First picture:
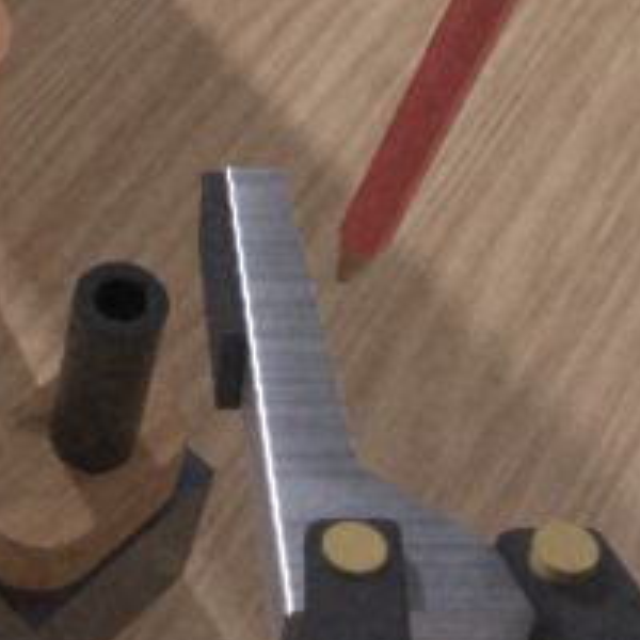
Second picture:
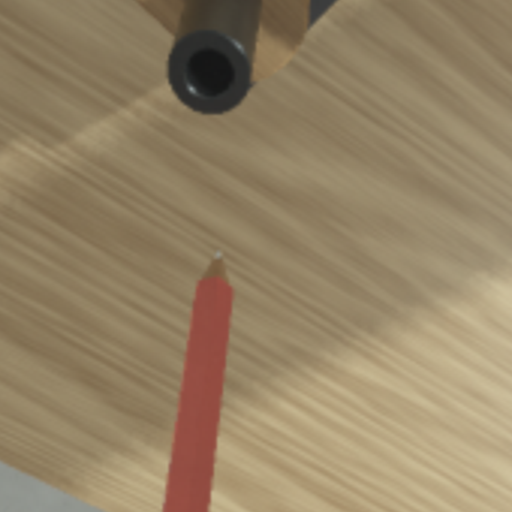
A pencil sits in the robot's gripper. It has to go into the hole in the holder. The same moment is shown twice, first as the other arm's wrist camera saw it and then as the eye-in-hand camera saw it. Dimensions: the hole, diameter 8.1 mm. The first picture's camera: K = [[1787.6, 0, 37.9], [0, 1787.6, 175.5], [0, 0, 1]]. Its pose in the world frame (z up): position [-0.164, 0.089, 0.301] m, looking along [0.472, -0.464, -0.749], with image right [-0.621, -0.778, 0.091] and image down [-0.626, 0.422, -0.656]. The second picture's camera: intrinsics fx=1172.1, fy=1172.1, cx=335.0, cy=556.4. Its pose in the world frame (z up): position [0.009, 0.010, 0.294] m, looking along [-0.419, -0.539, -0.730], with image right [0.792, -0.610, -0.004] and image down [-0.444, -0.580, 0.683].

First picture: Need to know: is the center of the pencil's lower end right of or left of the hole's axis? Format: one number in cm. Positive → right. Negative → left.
3.0

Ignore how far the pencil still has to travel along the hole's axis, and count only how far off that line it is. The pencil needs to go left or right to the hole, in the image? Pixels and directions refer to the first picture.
Left

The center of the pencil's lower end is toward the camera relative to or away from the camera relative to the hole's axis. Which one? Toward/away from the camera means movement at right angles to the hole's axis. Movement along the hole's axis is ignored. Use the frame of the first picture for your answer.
Away

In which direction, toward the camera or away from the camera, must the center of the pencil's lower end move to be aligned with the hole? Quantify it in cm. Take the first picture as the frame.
Toward, 0.9 cm

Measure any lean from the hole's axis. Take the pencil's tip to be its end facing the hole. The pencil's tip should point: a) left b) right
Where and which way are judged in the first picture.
b
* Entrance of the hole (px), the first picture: (121, 298)
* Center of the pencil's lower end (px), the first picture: (335, 291)
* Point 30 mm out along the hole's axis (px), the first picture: (149, 166)
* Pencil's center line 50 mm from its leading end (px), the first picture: (453, 59)
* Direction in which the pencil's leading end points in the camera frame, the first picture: [-0.18, 0.65, 0.74]
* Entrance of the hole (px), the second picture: (209, 74)
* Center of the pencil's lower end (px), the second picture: (219, 252)
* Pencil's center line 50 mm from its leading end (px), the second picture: (196, 430)
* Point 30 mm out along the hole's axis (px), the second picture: (192, 148)
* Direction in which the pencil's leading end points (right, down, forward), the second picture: [0.01, -0.75, 0.67]
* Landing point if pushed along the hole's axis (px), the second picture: (220, 242)
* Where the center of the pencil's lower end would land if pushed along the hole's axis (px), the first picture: (330, 307)

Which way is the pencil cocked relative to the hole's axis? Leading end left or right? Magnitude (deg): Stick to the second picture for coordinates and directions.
Left, 1°

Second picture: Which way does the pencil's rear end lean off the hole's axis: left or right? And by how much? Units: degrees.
Right, 1°

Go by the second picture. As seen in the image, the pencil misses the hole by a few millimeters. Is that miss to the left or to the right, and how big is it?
To the right, 7 mm
